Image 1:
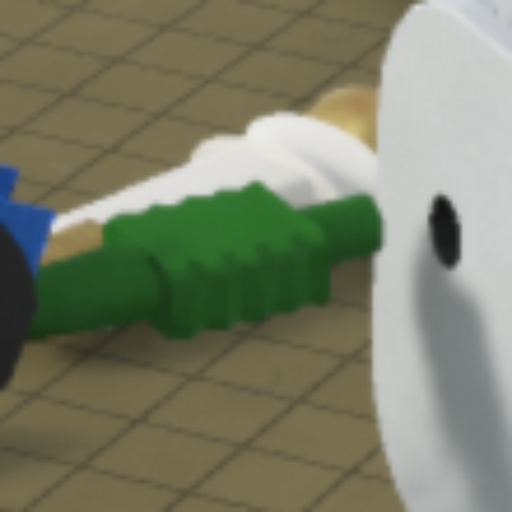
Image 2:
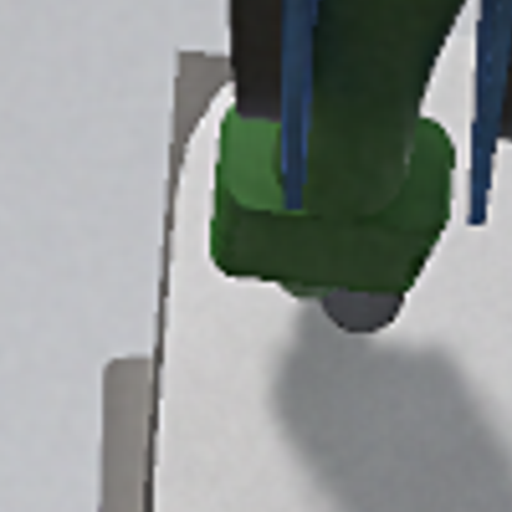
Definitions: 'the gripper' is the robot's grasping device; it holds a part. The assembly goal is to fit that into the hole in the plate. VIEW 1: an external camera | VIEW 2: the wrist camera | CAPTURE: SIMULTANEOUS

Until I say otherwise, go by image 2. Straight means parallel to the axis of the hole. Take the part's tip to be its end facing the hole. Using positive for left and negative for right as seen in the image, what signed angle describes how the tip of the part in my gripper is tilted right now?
3.8°
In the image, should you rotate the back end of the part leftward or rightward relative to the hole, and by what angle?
Leftward, 3.8°
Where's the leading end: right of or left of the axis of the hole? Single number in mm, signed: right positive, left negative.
-4
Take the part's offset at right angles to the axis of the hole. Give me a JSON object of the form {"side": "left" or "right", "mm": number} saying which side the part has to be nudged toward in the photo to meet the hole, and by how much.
{"side": "right", "mm": 4}
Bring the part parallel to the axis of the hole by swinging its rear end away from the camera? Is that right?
yes
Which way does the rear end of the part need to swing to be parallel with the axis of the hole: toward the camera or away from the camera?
away
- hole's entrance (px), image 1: [445, 231]
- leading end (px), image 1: [370, 222]
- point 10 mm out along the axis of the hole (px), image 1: [341, 248]
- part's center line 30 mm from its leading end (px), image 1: [62, 297]
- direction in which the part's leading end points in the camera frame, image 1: [0.86, -0.25, 0.43]
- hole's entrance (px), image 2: [361, 290]
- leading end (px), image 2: [307, 264]
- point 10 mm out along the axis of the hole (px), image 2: [369, 246]
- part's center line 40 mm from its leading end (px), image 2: [373, 52]
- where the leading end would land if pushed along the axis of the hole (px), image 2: [305, 286]
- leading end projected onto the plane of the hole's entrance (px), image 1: [424, 214]
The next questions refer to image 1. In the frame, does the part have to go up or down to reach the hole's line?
It has to go down in the frame.
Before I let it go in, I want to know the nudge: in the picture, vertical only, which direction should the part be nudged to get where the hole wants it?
Down
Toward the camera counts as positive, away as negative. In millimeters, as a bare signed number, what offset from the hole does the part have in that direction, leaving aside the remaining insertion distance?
-4
